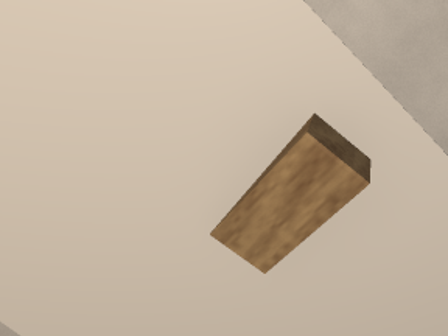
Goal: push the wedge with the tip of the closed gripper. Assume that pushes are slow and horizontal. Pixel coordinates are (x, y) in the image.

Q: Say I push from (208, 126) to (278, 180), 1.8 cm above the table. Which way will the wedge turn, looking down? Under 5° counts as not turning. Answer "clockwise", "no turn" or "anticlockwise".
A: no turn
